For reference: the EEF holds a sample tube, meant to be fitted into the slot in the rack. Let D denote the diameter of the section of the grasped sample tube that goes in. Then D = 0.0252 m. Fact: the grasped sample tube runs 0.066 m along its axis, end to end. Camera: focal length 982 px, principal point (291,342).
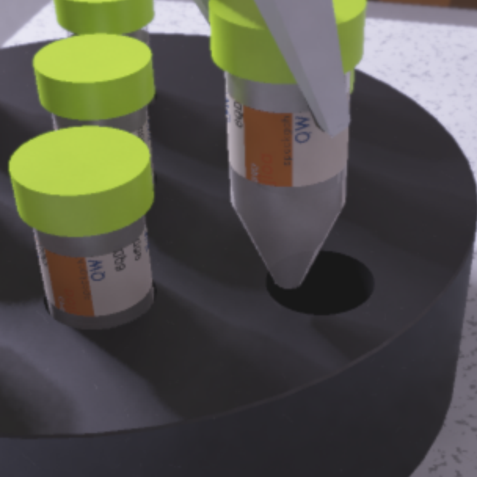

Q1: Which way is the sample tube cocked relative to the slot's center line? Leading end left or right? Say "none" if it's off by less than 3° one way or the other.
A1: none

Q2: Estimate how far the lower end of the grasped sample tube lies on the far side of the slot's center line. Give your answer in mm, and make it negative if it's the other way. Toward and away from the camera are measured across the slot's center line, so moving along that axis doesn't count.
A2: -9

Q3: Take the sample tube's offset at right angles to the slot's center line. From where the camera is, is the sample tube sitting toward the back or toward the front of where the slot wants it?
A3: front
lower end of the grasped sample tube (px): (288,280)
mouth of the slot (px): (320,281)
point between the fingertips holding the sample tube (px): (287,91)
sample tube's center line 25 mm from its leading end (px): (288,188)
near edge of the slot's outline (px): (320,315)
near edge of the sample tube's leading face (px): (288,288)
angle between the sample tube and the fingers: 22°
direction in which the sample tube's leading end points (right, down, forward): [0.00, 0.77, 0.64]
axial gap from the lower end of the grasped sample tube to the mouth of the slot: 7 mm
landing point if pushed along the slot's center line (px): (288,303)
